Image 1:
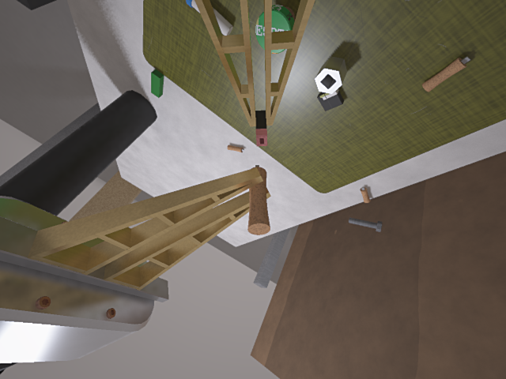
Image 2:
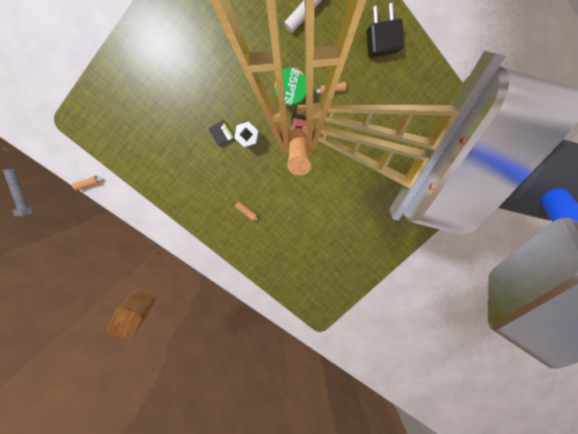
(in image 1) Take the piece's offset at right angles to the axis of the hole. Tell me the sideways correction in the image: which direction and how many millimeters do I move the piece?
Right, 3 mm
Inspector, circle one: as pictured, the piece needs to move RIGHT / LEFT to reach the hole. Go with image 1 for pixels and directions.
Right
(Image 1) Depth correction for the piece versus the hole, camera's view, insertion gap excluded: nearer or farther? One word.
nearer
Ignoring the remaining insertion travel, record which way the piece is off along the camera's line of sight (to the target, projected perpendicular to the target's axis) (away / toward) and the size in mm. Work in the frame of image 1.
Away, 2 mm
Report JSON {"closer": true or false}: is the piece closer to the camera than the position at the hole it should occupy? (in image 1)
{"closer": false}
